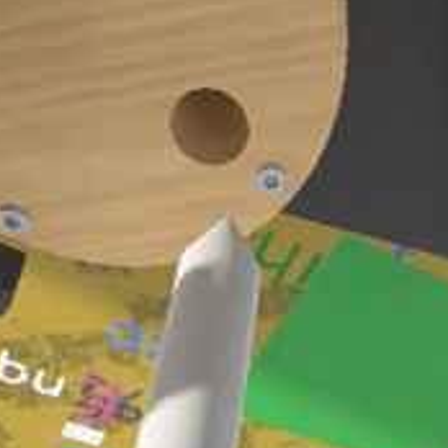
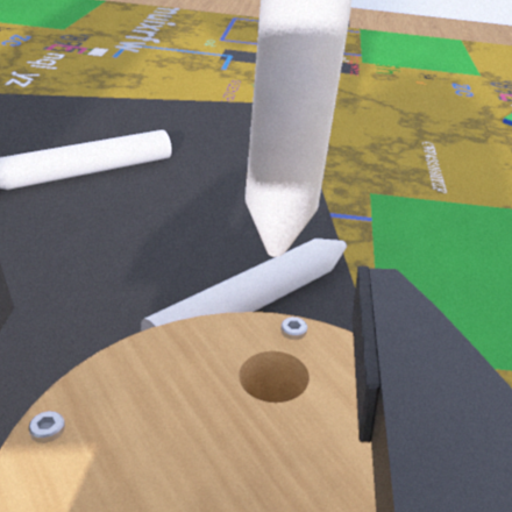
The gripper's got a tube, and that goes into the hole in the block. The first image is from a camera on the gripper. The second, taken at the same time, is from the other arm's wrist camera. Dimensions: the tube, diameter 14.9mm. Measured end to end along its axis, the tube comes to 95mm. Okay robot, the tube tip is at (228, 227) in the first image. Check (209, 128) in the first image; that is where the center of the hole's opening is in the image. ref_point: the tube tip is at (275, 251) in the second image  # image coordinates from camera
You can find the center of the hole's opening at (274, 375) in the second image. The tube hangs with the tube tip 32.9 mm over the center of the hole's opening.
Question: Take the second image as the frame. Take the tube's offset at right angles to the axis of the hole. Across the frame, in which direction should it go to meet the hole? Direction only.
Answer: right
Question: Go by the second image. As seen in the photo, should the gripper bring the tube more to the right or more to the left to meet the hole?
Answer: It should bring it more to the right.
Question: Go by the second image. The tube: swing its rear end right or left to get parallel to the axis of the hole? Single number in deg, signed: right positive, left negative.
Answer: -2
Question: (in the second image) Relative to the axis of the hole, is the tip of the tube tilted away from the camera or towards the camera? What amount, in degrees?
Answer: 4° away
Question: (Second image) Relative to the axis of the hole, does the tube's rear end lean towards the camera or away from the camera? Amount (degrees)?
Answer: 4° towards
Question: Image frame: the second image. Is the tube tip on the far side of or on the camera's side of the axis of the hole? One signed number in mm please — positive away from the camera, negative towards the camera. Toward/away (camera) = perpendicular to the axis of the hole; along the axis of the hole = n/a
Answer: 5
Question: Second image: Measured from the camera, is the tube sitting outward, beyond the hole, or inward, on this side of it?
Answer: Outward
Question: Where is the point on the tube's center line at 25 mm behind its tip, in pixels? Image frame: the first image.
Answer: (211, 318)
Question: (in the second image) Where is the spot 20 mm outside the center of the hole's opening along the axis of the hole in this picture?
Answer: (280, 311)
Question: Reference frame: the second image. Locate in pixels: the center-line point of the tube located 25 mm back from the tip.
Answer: (288, 150)
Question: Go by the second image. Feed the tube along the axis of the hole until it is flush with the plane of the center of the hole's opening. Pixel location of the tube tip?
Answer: (267, 360)
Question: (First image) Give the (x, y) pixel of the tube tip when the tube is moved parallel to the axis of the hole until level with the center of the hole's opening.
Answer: (234, 129)
